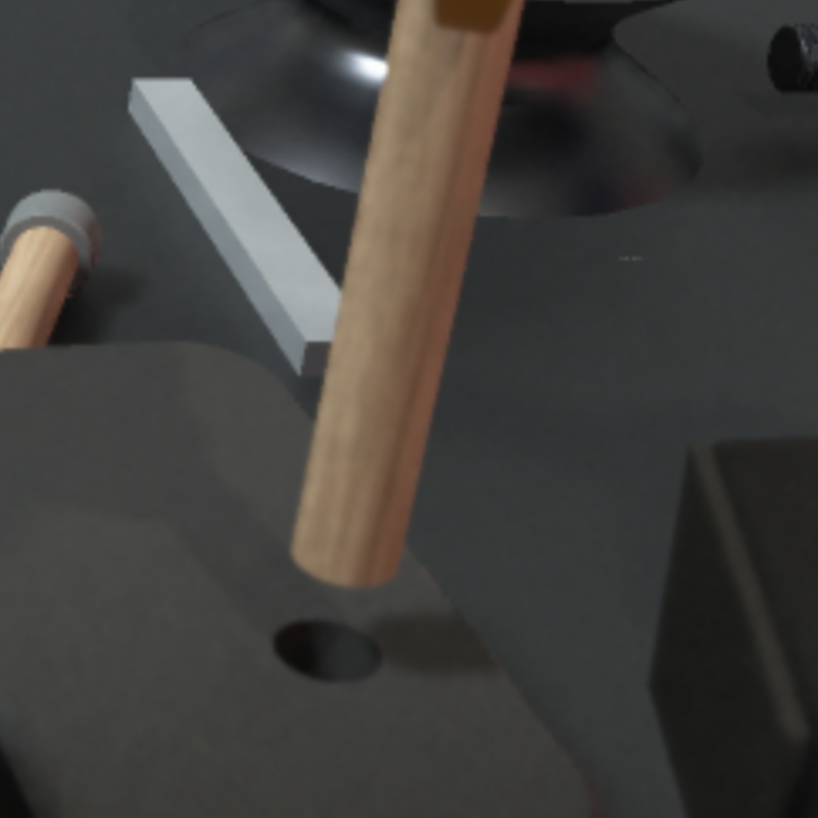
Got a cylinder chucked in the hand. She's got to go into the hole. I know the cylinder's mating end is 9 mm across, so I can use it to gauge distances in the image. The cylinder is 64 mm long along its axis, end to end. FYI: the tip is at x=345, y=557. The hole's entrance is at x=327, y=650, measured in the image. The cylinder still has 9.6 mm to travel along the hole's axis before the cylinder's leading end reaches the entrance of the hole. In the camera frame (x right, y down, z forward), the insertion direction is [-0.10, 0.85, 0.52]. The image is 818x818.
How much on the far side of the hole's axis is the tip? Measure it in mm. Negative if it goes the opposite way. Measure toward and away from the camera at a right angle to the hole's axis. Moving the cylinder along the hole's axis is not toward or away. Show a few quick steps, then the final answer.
Tip at x=345, y=557, hole at x=327, y=650
Gap along the axis ≈ 9.6 mm
Pushed straight in, it lands at x=325, y=650
Its miss has a component of 0.0 px away from the camera
Scale that way ≈ 6.35 px/mm
Offset = 0.0 / 6.35 = 0.0 mm
=> 0.0
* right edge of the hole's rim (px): x=382, y=662
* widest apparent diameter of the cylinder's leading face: 107 px
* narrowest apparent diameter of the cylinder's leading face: 55 px
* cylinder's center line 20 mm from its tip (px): x=388, y=349
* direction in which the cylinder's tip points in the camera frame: [-0.10, 0.84, 0.53]
